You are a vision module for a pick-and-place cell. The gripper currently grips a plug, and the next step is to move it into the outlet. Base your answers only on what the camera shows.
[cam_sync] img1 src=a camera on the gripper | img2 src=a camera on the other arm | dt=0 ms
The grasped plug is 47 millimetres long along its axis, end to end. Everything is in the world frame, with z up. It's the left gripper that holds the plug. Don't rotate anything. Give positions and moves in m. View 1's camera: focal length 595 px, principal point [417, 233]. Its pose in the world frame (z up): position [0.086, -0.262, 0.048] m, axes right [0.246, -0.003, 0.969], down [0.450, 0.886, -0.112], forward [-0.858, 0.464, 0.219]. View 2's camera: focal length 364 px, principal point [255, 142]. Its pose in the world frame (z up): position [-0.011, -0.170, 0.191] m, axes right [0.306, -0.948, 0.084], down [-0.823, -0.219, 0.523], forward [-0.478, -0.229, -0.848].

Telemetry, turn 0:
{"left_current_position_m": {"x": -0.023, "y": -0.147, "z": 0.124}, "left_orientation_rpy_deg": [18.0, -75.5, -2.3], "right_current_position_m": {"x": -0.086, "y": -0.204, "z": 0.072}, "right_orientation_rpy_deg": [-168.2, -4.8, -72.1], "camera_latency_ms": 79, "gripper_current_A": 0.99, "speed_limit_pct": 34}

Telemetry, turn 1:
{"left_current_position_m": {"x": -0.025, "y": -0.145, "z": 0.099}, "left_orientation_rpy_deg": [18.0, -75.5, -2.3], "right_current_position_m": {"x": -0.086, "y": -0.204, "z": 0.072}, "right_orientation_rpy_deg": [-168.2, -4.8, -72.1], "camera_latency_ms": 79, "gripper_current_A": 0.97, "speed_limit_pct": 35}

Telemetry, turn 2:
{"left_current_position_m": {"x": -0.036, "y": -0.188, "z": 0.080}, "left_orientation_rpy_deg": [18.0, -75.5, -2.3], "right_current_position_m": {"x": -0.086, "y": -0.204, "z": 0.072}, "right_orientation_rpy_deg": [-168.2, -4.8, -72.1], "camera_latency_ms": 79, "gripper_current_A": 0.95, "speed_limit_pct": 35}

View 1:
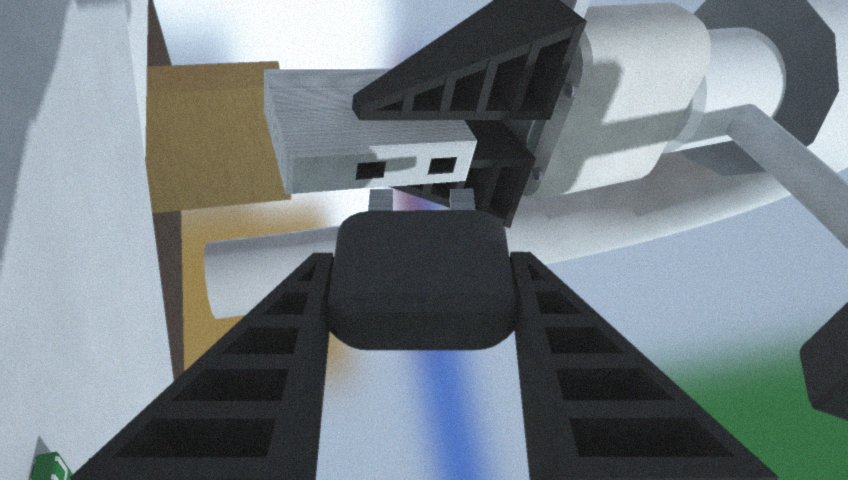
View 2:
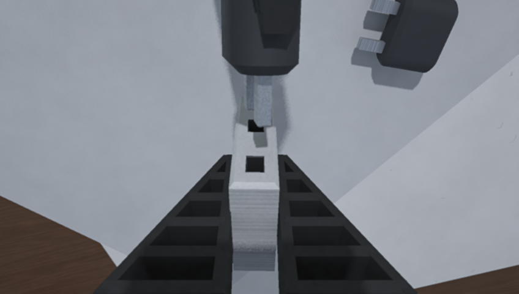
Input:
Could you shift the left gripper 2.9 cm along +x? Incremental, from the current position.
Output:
{"x": 0.029, "y": 0.000, "z": 0.000}
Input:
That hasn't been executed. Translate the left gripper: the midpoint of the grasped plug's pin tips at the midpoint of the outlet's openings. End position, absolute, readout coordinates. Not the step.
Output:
{"x": -0.047, "y": -0.191, "z": 0.079}
